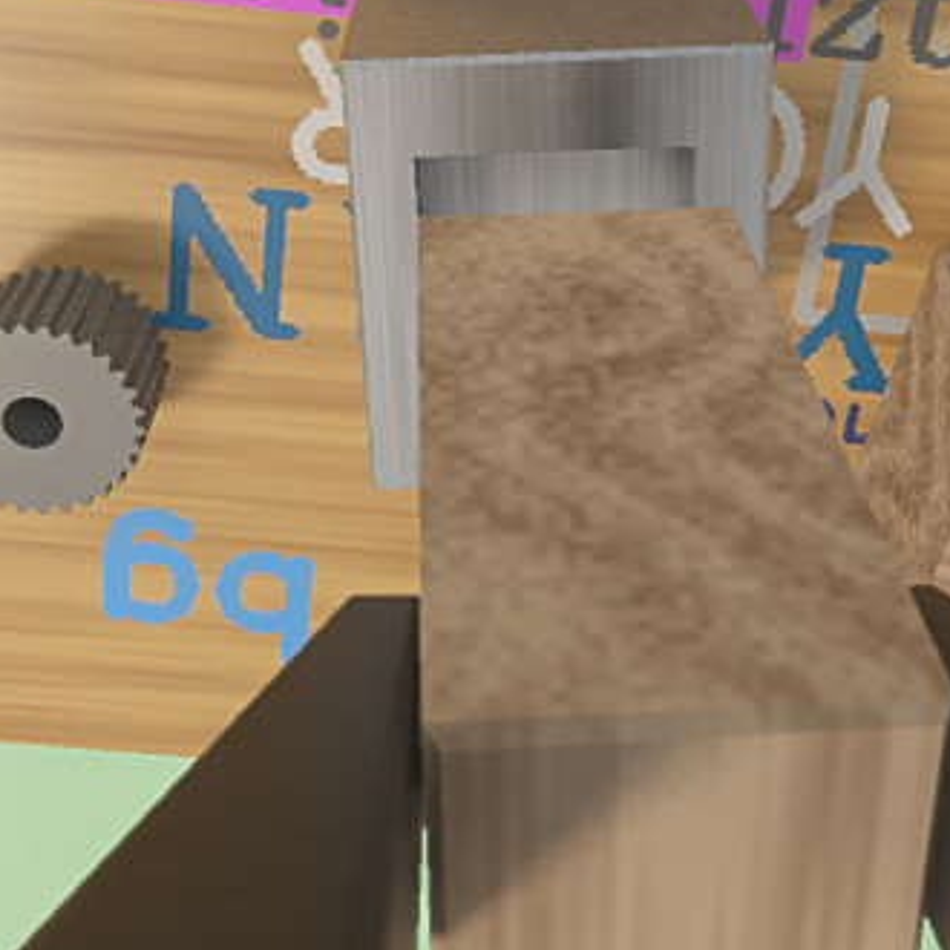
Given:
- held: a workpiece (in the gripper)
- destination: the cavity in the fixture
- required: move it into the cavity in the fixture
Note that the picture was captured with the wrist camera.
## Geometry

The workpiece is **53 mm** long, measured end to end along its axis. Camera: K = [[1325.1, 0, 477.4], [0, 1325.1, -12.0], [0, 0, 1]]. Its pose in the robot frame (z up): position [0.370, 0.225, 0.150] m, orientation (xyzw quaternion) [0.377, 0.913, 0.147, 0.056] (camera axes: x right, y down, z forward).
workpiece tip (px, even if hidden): (572, 340)
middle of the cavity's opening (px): (557, 275)
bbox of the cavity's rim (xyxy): [413, 146, 694, 397]
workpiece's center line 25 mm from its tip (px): (610, 539)
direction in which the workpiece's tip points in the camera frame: [-0.05, -0.34, 0.94]
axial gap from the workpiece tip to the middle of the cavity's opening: 0.0191 m
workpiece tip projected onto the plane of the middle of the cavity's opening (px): (558, 238)
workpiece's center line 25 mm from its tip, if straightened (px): (597, 531)
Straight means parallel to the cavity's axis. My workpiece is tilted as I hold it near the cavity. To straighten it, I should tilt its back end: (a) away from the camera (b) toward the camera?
b
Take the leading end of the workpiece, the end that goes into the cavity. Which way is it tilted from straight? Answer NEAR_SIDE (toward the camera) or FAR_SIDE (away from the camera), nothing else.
NEAR_SIDE
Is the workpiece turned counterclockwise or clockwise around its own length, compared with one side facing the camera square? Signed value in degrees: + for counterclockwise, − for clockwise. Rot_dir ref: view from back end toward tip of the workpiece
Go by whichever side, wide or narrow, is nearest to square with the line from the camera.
-10
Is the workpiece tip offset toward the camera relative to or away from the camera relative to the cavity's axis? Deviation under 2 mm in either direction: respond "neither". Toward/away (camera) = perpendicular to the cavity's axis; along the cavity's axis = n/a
toward
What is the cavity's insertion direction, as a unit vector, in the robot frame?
[0.00, 0.00, -1.00]
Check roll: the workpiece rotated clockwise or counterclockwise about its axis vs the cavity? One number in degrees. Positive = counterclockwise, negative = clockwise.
-2
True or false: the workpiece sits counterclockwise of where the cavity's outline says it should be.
False.
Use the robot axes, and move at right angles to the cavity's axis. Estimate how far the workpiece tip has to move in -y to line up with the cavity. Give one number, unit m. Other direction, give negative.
-0.0032
